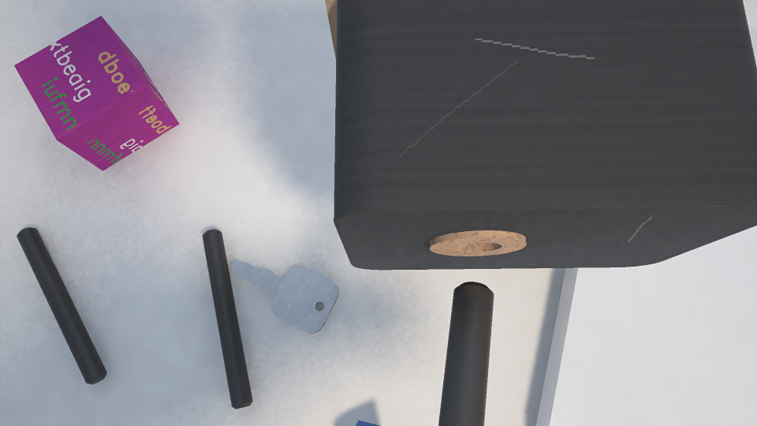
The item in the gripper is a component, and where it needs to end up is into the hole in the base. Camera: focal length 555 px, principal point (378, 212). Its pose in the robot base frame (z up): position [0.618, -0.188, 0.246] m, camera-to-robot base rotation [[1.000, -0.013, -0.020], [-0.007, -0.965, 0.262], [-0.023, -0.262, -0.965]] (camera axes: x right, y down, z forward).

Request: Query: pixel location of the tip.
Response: (474, 287)

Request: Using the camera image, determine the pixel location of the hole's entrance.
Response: (477, 247)

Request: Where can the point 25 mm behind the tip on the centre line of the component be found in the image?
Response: (463, 404)

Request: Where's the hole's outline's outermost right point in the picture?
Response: (501, 246)

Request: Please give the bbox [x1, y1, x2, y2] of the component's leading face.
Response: [460, 281, 488, 292]

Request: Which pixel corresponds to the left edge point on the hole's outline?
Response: (453, 248)

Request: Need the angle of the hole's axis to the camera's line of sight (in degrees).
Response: 78.6 degrees

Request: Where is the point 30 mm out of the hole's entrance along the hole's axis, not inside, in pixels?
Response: (485, 396)

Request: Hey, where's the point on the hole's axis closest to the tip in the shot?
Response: (479, 283)

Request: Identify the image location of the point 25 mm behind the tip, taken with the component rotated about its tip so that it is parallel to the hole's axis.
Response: (480, 408)

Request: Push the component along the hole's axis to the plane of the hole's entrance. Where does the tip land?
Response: (472, 253)

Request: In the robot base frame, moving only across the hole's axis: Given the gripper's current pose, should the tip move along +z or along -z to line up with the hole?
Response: +z

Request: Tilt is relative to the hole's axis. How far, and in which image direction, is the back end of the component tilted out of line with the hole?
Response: 7.7° to the left

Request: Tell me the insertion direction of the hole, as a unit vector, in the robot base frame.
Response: [0.00, 1.00, 0.00]

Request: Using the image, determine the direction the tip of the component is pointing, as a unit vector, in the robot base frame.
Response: [0.17, 0.95, -0.25]

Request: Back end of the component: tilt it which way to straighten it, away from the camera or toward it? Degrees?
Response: Away from the camera, 16.1°

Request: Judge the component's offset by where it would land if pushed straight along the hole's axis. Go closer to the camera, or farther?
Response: Closer.

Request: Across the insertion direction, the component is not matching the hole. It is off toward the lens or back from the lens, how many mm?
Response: Back from the lens, 6.3 mm.
